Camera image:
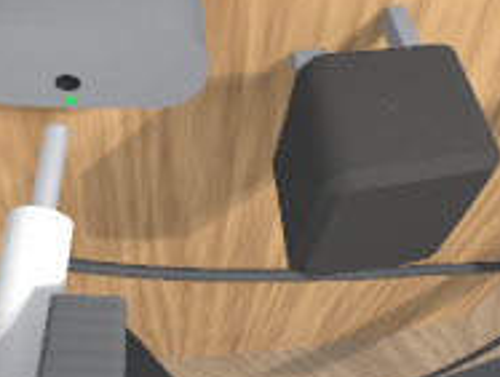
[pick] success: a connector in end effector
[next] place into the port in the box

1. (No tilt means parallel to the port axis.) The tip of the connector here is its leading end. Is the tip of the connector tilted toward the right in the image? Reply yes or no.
yes
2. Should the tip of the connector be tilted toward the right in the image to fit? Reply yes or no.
no
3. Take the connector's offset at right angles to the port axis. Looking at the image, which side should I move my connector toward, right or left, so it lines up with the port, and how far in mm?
Right, 0.9 mm
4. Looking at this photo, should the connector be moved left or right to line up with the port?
It should be moved right.
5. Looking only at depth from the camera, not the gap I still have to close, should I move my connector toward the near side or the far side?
Toward the far side.
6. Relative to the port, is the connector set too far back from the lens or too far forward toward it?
Too far forward toward the lens, 4.9 mm.
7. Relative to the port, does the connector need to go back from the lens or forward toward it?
Back from the lens, 4.9 mm.
